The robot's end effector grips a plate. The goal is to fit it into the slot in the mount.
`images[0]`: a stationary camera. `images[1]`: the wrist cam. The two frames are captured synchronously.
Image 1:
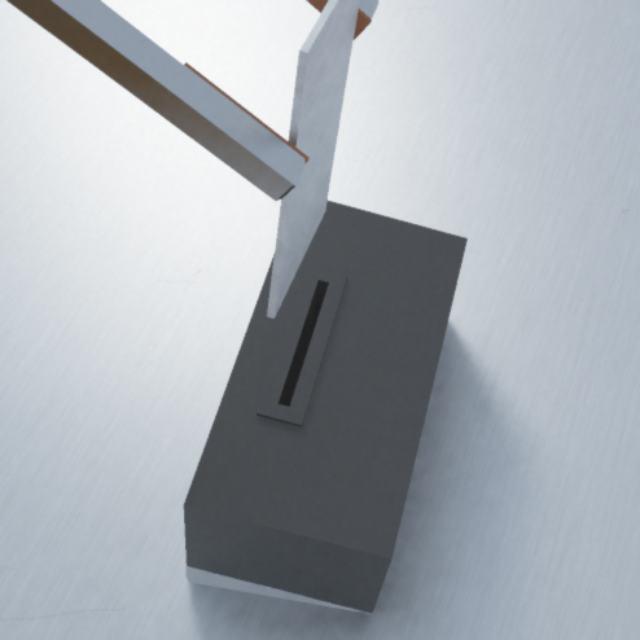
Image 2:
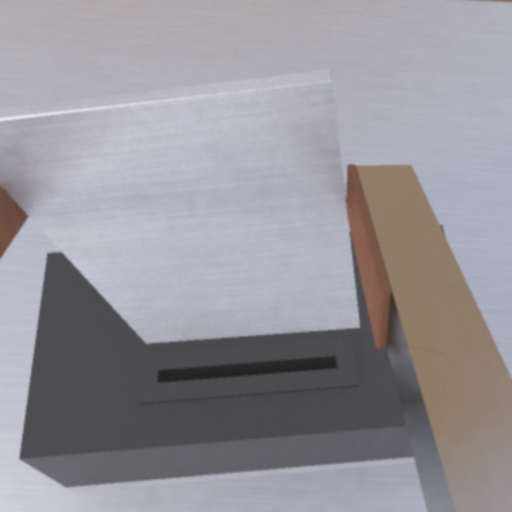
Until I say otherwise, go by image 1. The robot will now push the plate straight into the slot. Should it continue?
No. Tilt the plate's tail end 8° towards the camera, pivoting on its tip. Roll it 3° counterclockwise, as seen from its tail end. Move the plate 5.5 mm right and 1.7 mm away from the camera. Then guide it straight in.
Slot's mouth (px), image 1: (304, 340)
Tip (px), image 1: (297, 261)
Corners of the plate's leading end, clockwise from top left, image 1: (318, 209), (325, 211), (274, 319), (266, 316)
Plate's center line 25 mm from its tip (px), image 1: (306, 199)
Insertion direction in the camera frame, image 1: [-0.17, 0.48, 0.86]
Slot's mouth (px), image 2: (247, 369)
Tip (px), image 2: (251, 331)
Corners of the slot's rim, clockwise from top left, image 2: (157, 370), (336, 355), (337, 368), (157, 383)
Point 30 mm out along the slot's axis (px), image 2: (243, 334)
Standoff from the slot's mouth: 44.3 mm
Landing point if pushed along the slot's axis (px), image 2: (256, 384)
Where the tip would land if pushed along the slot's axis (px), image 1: (288, 342)
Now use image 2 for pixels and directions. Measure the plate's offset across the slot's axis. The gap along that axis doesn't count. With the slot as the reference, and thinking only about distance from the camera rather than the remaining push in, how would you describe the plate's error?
Closer to the camera than the target
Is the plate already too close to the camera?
Yes
